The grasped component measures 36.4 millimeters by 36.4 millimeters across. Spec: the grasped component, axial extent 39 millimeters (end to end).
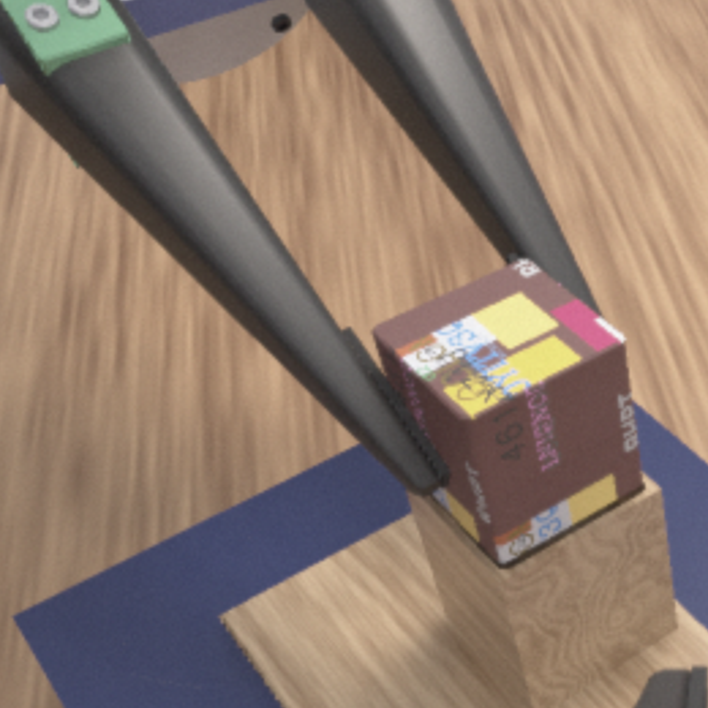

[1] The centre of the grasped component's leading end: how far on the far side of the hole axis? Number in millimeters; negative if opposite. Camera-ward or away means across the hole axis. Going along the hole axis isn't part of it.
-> -0.1

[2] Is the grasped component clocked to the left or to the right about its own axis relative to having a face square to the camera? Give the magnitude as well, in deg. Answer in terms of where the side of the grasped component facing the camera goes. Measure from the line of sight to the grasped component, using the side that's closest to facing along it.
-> Right, 24 deg
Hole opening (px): [530, 482]
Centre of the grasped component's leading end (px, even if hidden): [528, 478]
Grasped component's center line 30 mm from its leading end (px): [505, 369]
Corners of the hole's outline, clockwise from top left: [411, 477], [554, 402], [650, 488], [502, 573]
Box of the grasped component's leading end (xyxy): [414, 402, 644, 564]
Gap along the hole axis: 1.4 mm
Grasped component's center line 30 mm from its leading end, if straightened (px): [505, 370]
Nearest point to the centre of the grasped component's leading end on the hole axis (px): [529, 477]
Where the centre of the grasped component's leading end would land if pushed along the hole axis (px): [529, 482]
